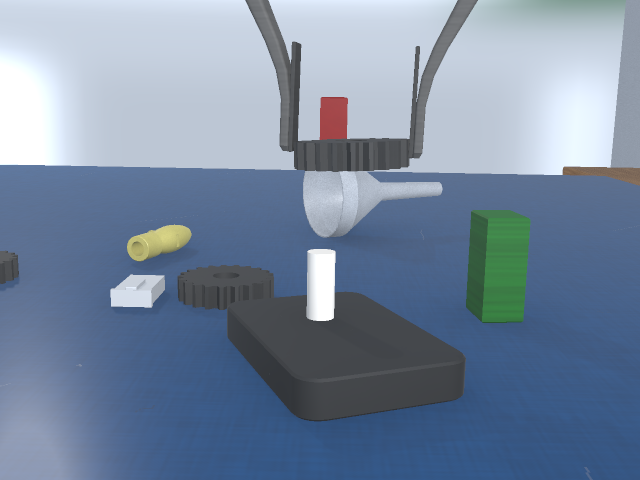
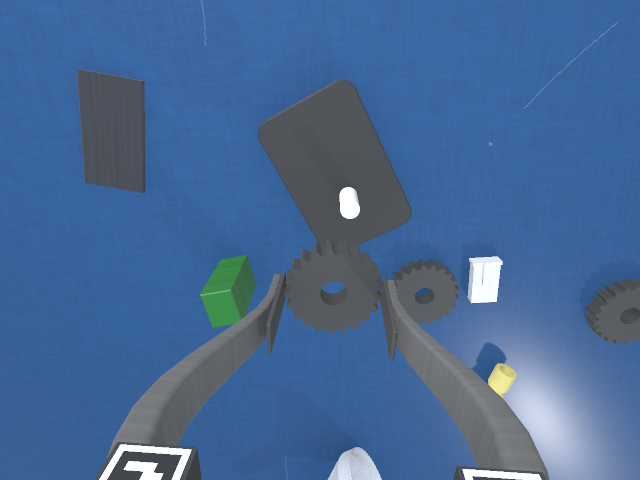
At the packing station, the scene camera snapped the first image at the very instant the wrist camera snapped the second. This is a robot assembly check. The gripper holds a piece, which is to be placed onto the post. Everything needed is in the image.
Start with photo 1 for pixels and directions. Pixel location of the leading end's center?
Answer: (351,167)

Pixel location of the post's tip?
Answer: (321,251)

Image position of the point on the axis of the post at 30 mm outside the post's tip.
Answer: (323,160)

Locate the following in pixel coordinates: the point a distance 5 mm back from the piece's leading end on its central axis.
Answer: (351,152)

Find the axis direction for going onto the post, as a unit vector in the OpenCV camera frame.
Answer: [-0.02, 0.98, 0.19]

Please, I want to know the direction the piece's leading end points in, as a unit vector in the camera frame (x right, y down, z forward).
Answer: [0.02, 0.99, 0.17]

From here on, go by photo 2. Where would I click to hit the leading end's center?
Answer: (332,282)

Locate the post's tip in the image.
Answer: (350,209)

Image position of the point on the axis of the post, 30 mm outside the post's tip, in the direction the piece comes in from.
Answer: (353,234)

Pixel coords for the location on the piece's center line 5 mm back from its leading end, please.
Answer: (333,288)

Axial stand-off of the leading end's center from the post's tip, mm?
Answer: 26.0 mm

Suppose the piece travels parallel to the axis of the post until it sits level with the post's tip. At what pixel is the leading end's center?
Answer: (332,256)

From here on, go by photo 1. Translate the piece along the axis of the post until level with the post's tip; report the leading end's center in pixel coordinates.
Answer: (349,238)

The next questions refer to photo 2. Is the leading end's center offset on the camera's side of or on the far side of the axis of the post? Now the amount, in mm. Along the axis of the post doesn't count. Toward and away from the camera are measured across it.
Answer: far side, 23.8 mm

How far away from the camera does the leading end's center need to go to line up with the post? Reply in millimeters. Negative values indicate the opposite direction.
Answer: -23.8

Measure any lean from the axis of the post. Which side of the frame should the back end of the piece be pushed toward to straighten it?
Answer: Left

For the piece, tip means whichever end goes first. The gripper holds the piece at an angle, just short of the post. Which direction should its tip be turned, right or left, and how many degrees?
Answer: Right, 2 degrees

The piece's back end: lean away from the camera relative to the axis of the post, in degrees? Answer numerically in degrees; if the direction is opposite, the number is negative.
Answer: 1

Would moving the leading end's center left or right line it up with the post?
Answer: right
